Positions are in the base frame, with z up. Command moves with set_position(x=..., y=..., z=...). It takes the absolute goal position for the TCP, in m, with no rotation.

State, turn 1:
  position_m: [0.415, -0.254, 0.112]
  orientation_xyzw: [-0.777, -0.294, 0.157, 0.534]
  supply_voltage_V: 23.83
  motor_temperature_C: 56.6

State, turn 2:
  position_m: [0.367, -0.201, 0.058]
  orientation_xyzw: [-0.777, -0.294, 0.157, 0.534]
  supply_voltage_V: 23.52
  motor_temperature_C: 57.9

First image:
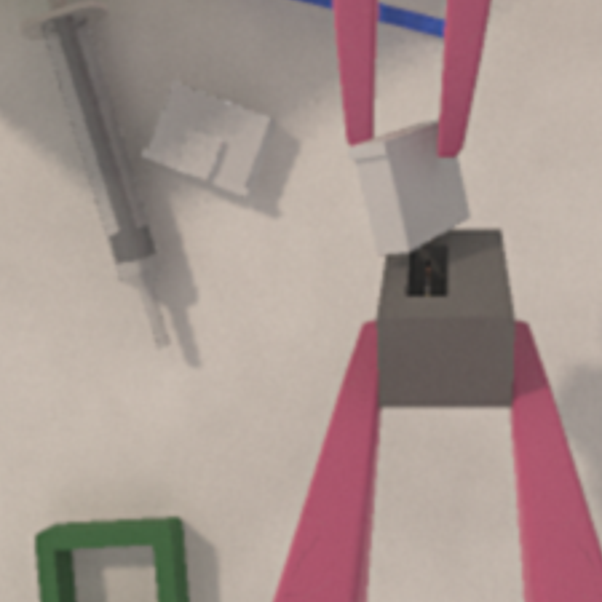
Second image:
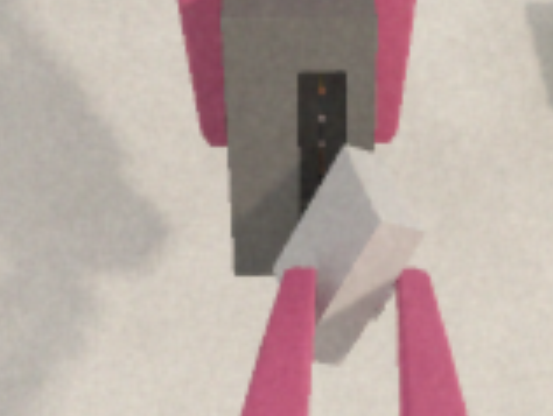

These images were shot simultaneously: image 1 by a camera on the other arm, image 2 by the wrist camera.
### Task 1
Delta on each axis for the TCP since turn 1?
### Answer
[-0.048, 0.053, -0.054]
